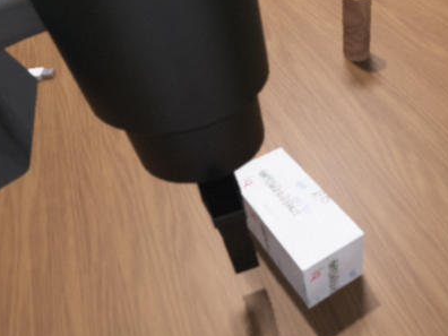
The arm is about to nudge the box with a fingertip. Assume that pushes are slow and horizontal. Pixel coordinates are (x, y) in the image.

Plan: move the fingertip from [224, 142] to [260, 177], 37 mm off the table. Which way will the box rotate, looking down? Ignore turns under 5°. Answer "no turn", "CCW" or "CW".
no turn
